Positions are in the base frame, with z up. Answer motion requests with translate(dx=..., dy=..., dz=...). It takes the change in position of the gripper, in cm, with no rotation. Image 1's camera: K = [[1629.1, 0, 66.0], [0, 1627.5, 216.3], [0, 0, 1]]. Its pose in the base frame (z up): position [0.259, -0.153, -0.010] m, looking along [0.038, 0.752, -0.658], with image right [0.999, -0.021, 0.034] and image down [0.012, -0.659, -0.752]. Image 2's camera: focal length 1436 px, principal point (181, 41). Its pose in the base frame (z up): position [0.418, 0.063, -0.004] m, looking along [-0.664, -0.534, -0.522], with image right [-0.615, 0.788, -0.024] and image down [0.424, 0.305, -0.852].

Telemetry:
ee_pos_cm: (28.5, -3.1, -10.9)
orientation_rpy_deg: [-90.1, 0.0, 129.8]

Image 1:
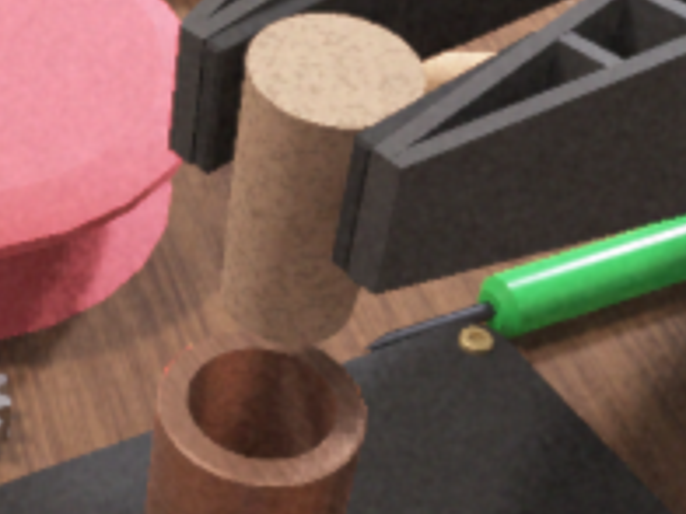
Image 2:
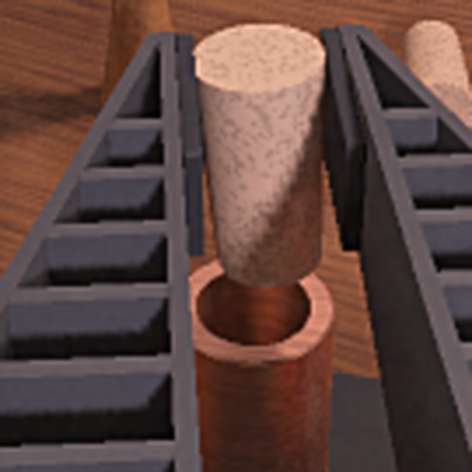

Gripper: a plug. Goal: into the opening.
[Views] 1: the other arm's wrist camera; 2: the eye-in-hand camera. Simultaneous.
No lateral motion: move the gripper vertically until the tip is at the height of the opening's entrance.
translate(dx=0.0, dy=0.0, dz=-1.3)
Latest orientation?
[-90.1, 0.0, 129.8]
